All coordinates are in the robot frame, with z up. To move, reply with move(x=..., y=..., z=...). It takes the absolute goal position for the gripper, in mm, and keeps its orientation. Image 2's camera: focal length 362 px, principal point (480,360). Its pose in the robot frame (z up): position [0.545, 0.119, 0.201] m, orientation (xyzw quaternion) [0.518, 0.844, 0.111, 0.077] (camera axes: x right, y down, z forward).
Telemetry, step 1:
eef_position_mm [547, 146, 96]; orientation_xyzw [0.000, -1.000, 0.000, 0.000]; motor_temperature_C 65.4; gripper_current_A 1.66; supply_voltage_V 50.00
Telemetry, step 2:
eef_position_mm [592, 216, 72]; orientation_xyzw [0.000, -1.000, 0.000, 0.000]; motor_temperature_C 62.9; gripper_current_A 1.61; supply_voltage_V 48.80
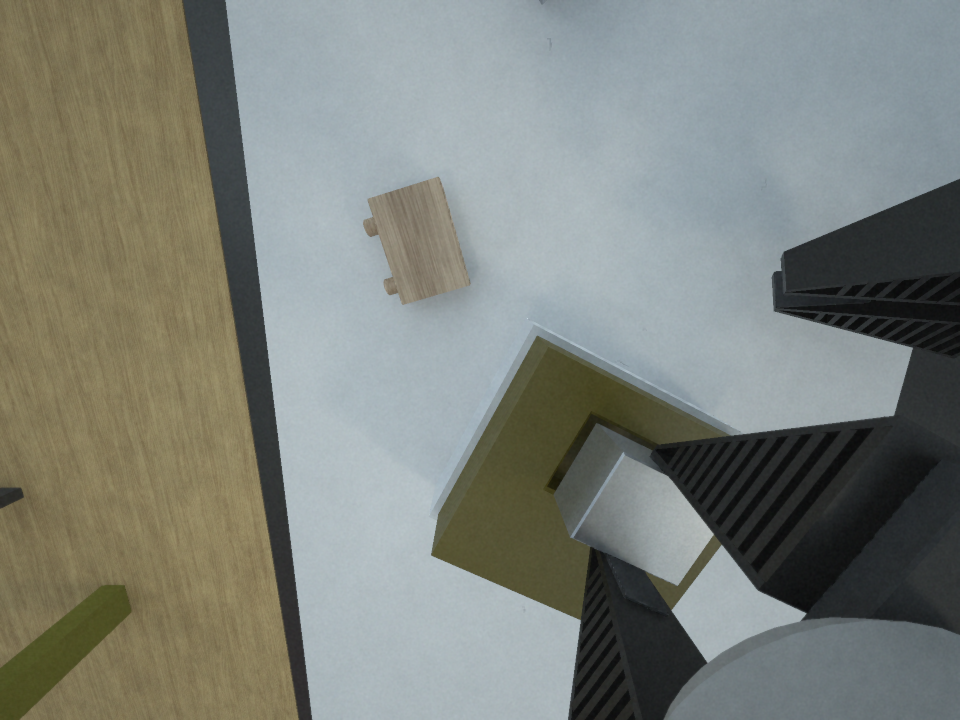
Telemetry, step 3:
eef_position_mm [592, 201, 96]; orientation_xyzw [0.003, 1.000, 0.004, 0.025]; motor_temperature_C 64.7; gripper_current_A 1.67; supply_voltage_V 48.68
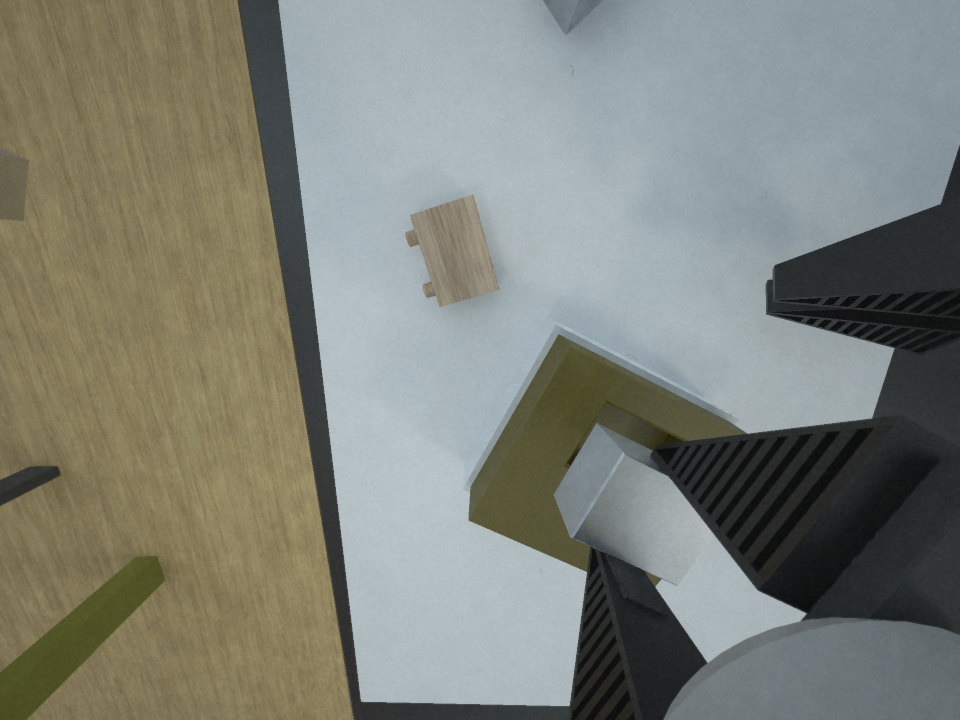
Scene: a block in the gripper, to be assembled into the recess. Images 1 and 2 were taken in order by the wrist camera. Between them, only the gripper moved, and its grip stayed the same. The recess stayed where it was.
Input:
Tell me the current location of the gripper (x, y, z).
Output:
[592, 201, 96]

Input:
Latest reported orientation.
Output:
[0.003, 1.000, 0.004, 0.025]

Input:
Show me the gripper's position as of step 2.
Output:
[592, 216, 72]

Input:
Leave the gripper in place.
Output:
move(x=592, y=201, z=96)
